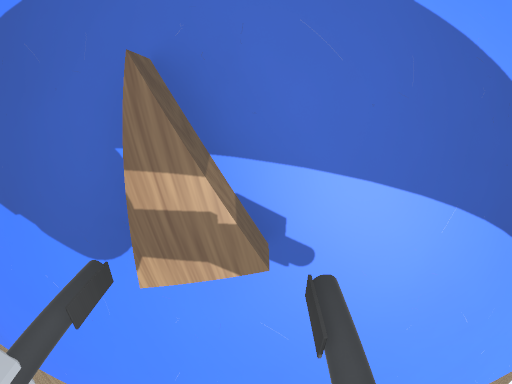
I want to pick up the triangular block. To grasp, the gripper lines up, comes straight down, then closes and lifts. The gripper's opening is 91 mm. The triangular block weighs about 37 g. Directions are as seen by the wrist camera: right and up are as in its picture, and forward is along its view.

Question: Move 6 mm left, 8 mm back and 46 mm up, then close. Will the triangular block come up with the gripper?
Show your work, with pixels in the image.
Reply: Open fingertips: (86, 174) and (297, 175)
Their height above the table: 12 mm
Way in: clear.
The fingers overlap it by 9 mm from their tips.
Width at the pads: 35 mm
Once gripped, the pads press on it about 20° from head-on.
Weight: about 37 g
Center of mass: (180, 203), 13 mm horizontally from the middle of where it's gripped
The pads can hold that.
Answer: Yes

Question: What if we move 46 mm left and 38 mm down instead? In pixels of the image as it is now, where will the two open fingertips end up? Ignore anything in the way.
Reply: (59, 322) and (204, 355)

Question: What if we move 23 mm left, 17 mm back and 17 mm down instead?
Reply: (61, 308) and (252, 340)
